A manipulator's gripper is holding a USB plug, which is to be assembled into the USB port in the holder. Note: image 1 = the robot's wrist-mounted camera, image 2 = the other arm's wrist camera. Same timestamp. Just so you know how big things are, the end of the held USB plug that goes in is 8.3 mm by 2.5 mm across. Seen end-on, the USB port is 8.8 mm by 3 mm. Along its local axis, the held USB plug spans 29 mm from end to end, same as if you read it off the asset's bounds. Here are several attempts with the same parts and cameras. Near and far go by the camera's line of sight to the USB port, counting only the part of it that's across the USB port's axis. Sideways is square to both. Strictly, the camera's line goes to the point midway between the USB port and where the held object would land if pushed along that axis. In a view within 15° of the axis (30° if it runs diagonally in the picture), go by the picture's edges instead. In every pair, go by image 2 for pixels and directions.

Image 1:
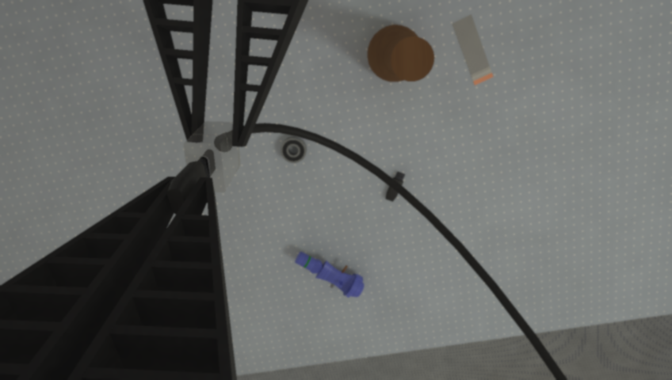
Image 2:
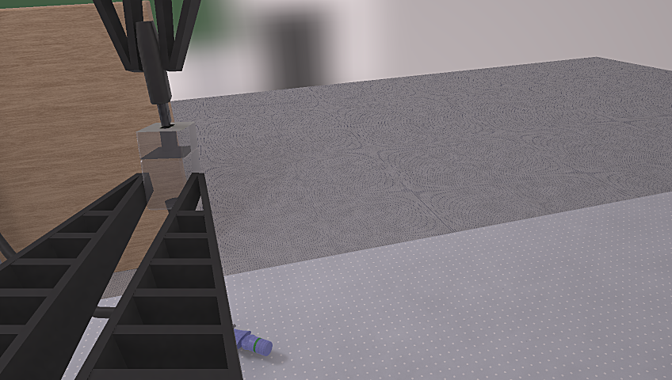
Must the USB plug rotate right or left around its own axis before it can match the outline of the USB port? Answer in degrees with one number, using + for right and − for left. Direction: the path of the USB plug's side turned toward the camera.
-10
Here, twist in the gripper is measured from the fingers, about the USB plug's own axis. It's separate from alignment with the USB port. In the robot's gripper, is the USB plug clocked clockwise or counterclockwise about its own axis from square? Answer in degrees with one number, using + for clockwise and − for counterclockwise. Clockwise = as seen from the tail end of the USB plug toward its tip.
-11
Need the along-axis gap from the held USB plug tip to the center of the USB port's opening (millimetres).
0.9

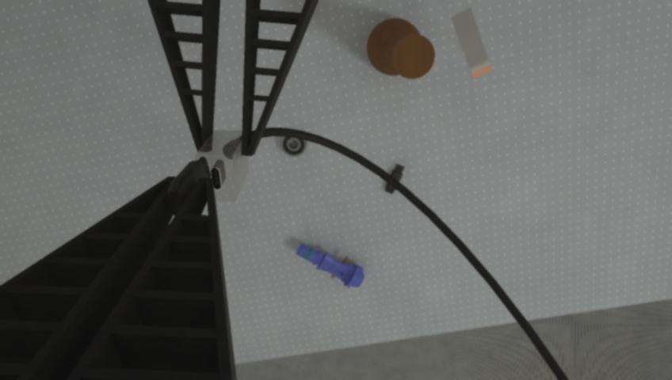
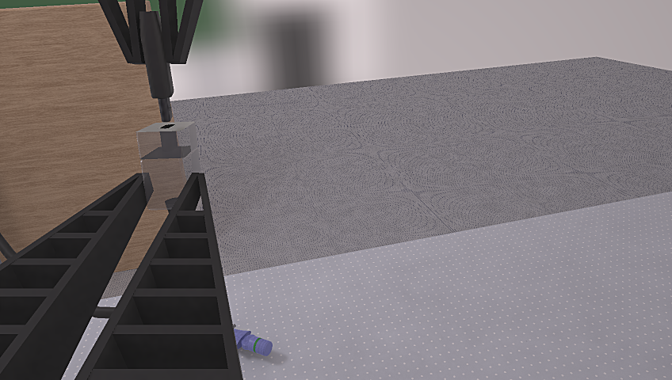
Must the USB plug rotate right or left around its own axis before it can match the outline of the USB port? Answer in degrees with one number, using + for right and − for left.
-10
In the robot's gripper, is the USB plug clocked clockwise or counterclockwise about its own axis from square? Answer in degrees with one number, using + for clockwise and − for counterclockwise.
-10
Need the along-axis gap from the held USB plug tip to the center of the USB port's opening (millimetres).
3.0

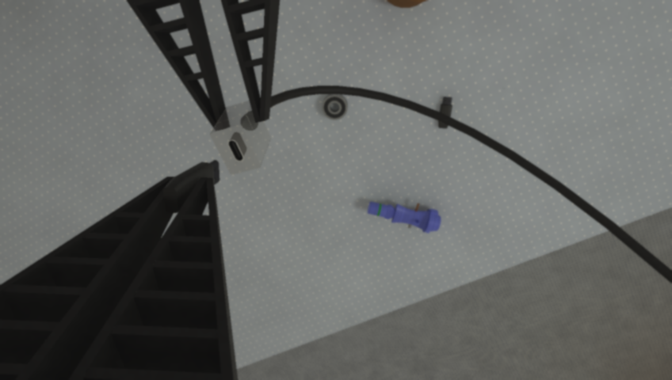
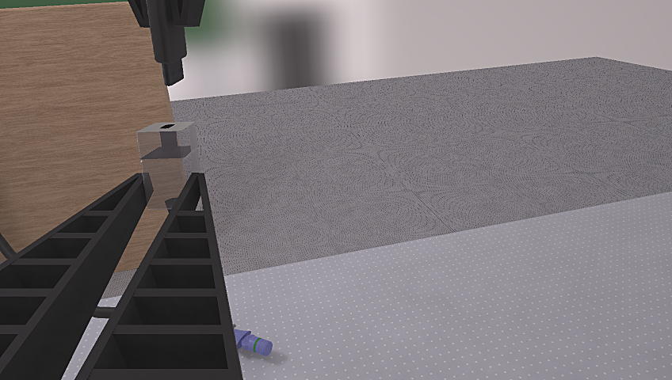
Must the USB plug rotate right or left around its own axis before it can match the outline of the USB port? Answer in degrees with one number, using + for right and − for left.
18
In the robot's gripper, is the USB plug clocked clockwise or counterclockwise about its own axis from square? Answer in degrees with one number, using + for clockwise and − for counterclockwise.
1
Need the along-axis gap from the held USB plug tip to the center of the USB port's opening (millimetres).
13.4

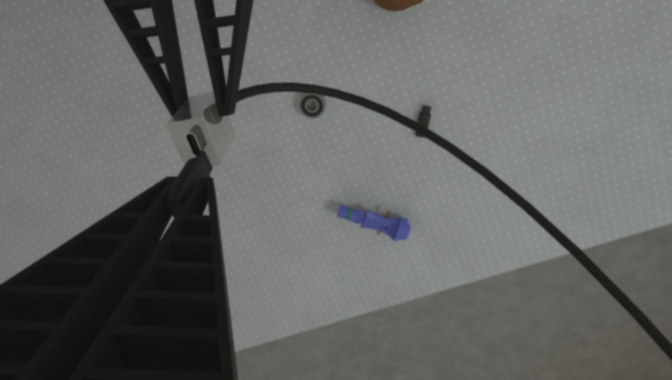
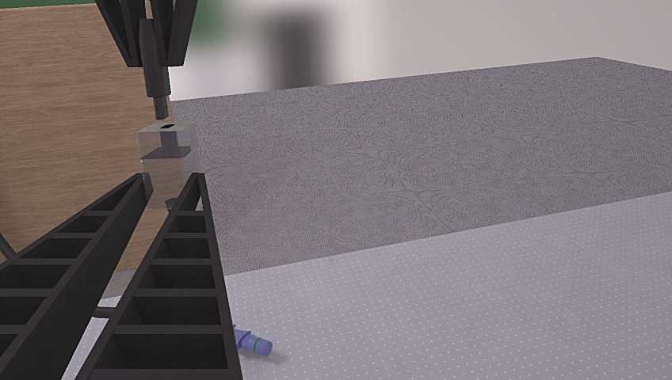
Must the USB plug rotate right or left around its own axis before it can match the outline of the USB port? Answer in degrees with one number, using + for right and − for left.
-3
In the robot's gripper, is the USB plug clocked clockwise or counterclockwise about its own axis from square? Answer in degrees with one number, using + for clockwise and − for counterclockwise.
-15
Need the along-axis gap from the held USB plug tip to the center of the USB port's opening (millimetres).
1.8

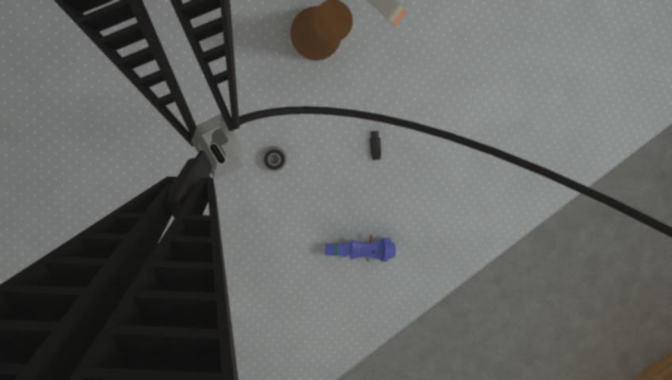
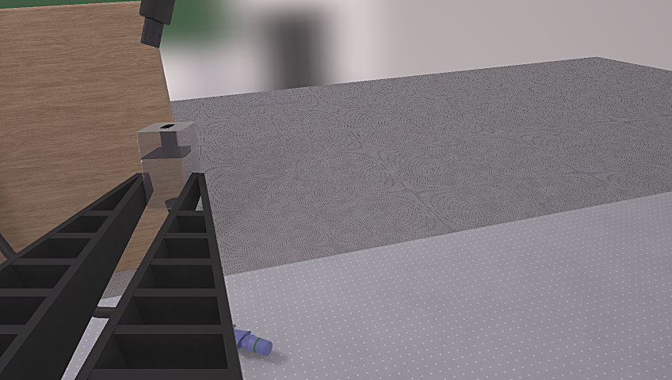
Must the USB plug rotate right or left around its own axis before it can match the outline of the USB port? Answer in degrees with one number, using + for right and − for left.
8
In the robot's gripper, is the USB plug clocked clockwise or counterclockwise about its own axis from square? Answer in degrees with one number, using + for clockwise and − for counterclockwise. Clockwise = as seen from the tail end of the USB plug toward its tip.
-16
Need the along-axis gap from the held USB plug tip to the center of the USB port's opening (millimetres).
23.6

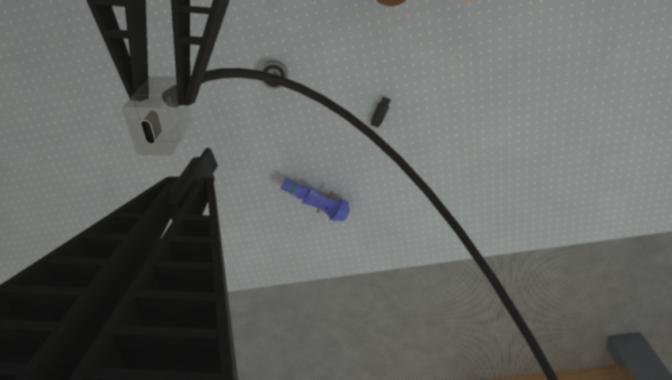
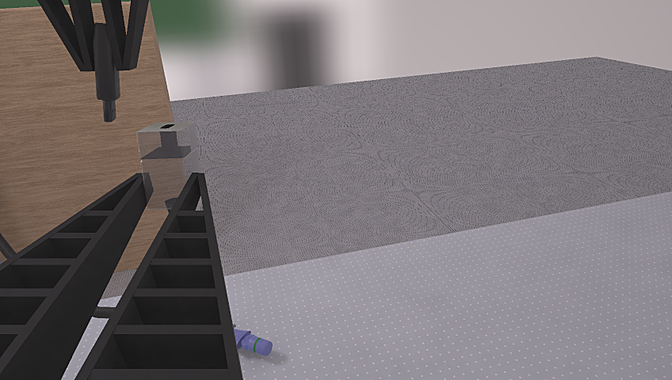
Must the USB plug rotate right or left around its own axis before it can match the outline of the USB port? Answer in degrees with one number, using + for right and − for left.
-11
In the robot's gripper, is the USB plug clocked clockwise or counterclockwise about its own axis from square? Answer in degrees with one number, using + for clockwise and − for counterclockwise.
-11
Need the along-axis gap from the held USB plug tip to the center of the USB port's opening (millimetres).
1.3
